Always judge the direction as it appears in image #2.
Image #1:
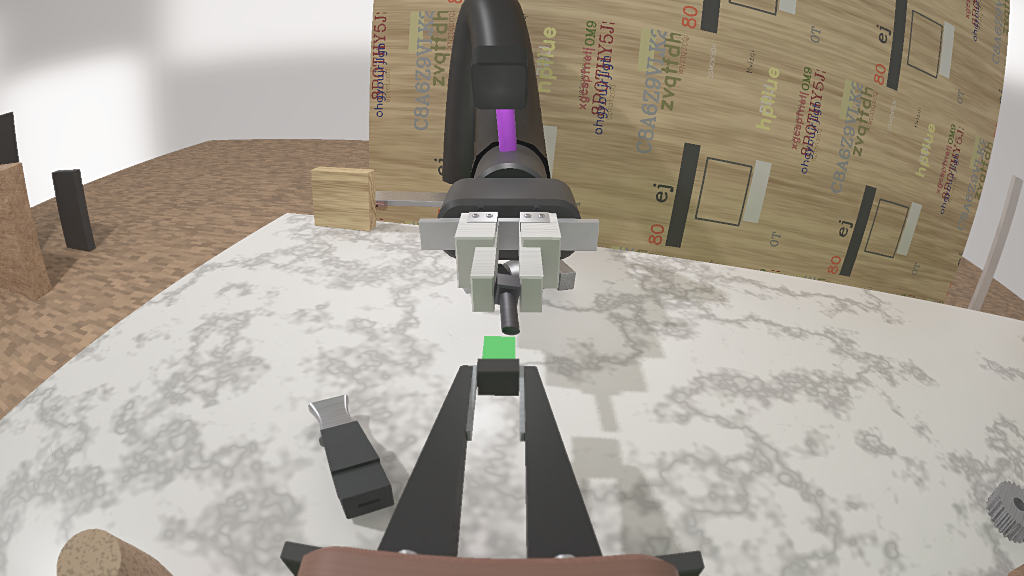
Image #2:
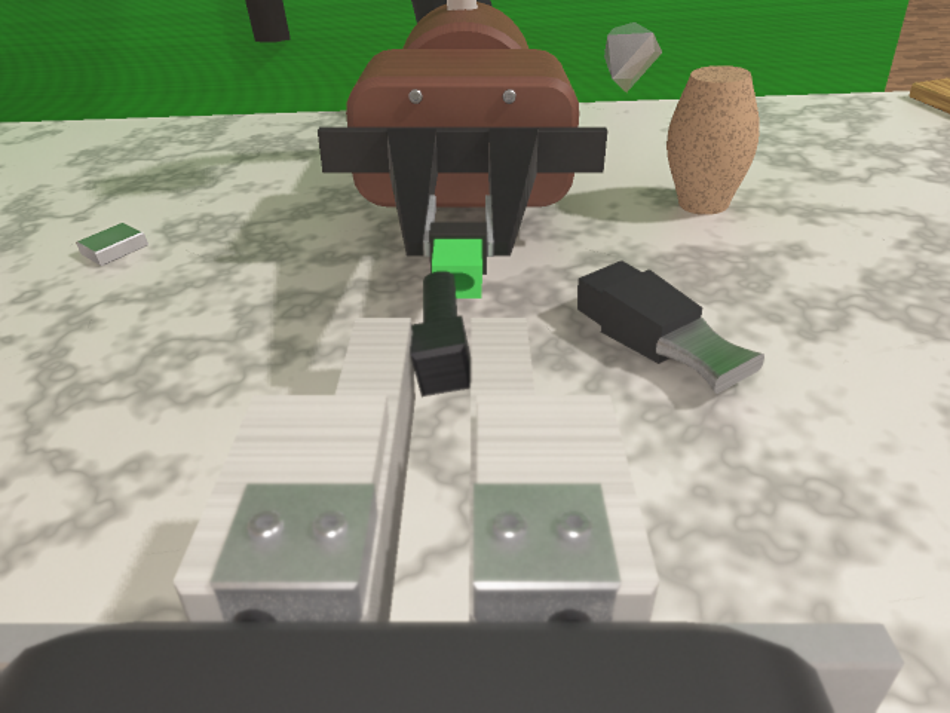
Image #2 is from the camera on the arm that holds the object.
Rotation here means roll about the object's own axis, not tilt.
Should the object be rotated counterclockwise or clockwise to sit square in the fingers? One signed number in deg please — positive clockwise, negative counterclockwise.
9.9

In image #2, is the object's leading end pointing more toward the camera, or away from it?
away

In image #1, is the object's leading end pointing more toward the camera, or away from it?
toward
